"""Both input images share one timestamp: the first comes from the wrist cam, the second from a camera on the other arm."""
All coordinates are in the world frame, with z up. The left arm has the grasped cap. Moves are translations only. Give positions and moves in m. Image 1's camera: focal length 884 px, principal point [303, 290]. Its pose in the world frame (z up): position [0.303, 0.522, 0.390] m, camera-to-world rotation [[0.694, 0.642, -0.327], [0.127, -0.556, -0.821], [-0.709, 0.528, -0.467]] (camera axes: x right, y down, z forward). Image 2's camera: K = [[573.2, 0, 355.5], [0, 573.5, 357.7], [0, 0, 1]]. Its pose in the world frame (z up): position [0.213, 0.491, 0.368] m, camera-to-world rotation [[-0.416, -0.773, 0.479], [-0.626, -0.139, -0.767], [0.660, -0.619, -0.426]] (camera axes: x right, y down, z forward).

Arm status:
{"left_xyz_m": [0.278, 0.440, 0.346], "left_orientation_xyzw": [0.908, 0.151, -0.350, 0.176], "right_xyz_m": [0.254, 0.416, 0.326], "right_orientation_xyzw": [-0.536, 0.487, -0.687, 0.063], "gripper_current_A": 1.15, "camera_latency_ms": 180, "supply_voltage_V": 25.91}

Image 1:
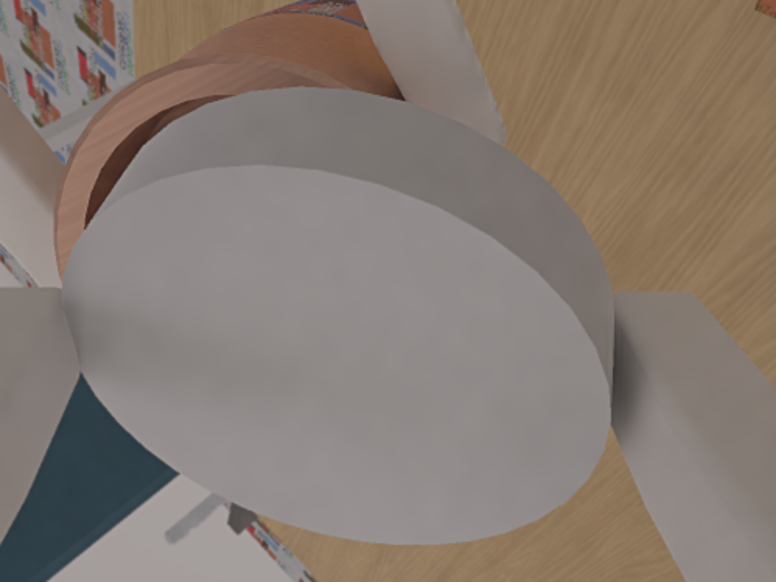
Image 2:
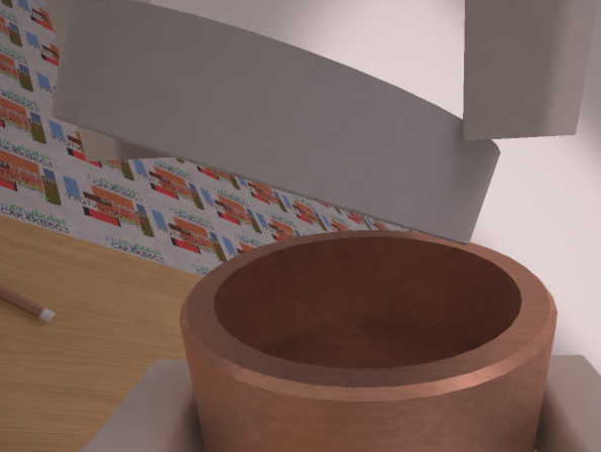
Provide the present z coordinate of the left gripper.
0.346

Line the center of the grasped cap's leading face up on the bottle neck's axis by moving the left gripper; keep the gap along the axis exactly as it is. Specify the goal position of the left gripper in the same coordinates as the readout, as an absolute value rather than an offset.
[0.266, 0.437, 0.355]

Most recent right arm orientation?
[-0.536, 0.487, -0.687, 0.063]
